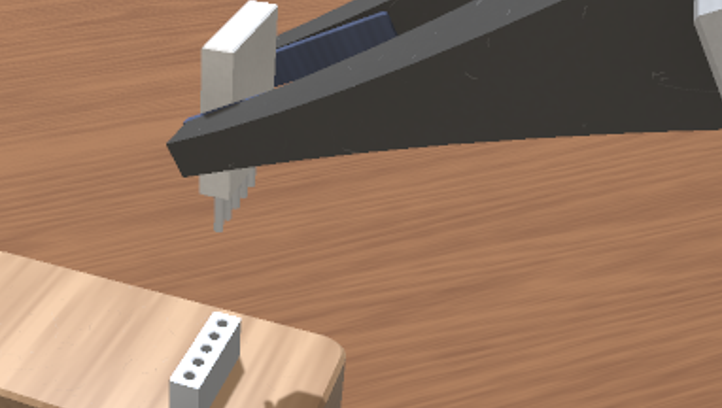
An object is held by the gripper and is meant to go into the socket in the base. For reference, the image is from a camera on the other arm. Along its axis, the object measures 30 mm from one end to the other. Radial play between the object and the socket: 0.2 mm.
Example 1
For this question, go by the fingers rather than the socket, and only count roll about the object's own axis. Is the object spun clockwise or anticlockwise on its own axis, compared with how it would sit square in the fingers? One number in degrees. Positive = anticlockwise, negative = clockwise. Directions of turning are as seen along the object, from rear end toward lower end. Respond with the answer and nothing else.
0
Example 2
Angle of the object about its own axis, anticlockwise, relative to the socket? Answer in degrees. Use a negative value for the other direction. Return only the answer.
0
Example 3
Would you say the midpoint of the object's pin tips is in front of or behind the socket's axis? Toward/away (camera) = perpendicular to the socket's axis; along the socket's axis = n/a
Behind
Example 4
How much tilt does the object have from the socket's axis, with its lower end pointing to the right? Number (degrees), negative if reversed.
0
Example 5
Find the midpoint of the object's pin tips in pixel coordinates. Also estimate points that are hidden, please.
[235, 206]
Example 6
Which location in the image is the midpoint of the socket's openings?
[206, 348]
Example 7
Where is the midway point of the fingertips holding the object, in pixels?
[217, 107]
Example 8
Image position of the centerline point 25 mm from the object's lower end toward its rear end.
[240, 55]
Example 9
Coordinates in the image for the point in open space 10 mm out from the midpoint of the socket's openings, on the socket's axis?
[207, 296]
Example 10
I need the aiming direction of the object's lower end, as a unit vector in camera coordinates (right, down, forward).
[0.02, 0.88, 0.47]
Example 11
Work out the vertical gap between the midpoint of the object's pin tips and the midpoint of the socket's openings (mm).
23 mm
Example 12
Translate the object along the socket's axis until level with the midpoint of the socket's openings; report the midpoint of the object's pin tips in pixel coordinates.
[231, 326]
